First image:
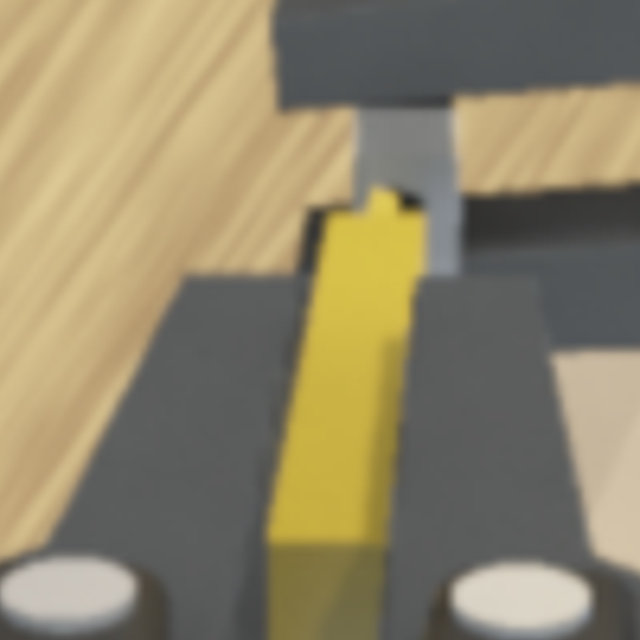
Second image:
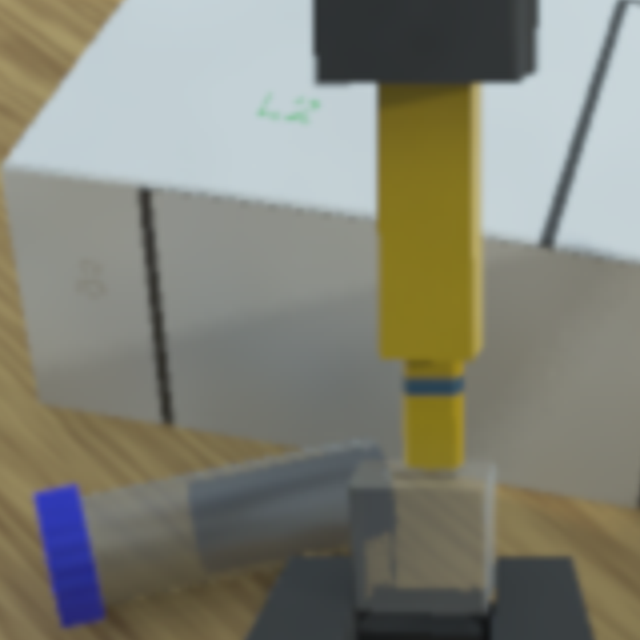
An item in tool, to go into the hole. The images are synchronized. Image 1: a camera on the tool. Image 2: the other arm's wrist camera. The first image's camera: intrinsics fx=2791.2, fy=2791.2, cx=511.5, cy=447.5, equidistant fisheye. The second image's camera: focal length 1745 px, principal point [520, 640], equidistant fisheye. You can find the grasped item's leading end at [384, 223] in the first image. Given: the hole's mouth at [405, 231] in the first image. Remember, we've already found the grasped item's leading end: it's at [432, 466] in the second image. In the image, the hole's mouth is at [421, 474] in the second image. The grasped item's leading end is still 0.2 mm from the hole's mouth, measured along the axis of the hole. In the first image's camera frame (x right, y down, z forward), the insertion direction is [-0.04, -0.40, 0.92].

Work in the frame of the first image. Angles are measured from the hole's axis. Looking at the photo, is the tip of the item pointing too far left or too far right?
It's pointing too far right.
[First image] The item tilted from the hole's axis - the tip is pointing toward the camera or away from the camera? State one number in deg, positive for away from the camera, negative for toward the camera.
0
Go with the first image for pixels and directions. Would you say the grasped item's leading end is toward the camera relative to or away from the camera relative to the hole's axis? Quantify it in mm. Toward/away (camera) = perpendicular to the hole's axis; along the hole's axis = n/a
toward, 1 mm
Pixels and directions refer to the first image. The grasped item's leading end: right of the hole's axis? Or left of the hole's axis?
left
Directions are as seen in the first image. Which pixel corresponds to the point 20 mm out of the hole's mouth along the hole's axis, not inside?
[406, 360]
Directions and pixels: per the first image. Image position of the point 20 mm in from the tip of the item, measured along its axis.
[366, 350]
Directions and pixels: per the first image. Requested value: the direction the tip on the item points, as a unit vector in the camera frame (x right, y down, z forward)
[0.00, -0.39, 0.92]
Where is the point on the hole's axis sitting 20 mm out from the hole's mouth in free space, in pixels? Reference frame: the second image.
[416, 189]
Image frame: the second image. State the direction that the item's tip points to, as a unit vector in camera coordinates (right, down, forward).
[0.00, 0.93, 0.37]
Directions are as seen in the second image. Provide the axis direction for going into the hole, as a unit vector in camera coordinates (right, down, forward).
[0.00, 0.92, 0.40]
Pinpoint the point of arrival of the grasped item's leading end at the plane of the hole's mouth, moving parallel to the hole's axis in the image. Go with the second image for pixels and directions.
[432, 469]
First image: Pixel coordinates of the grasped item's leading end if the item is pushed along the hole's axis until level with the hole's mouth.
[384, 222]
